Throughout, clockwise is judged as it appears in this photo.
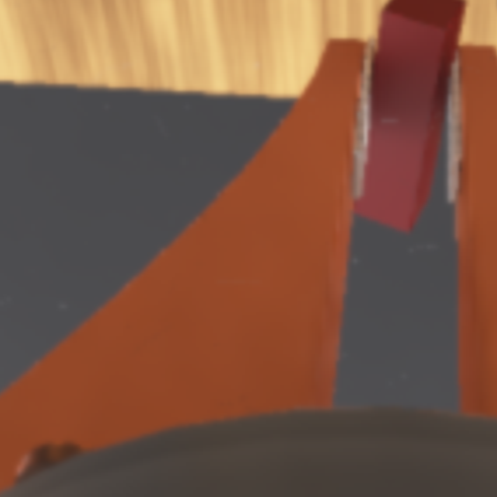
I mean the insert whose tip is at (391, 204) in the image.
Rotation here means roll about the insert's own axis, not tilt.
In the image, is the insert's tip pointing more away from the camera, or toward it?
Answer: Away
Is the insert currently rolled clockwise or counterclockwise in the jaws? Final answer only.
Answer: Clockwise
